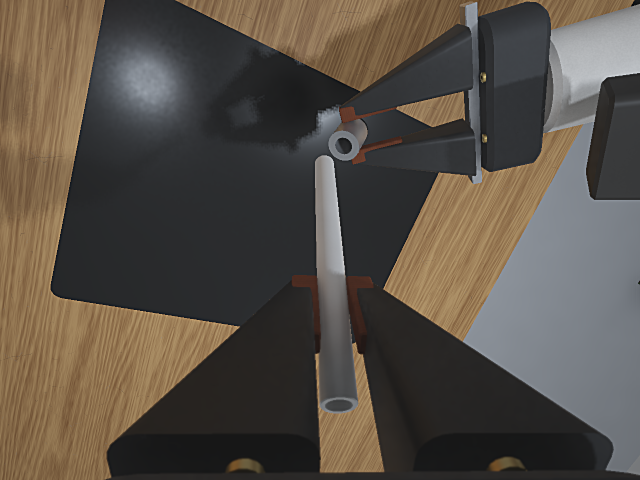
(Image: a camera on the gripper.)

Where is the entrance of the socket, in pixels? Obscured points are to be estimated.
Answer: (343, 146)

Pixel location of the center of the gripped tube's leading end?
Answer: (324, 164)

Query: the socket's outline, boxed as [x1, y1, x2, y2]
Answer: [335, 137, 352, 154]

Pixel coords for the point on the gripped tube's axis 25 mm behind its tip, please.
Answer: (325, 189)

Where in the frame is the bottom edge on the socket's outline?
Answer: (343, 154)

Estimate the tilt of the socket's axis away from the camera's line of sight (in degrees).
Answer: 29.2

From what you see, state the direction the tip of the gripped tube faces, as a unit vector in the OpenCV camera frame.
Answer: [-0.02, -0.66, 0.75]

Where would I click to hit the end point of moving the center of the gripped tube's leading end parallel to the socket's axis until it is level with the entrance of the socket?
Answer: (339, 141)

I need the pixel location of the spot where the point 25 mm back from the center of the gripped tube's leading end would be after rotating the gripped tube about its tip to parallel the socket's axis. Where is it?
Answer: (308, 187)

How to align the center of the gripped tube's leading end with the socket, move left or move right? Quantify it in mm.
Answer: 2.5 mm right

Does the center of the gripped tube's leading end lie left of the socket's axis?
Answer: Yes

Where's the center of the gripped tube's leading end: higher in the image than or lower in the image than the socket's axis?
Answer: Higher

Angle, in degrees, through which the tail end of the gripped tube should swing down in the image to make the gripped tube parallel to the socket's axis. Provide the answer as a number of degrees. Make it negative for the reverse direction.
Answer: -0.5

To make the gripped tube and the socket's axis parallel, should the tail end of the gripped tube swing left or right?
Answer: Left

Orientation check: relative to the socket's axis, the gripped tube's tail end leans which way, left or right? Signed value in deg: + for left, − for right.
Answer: -20.0
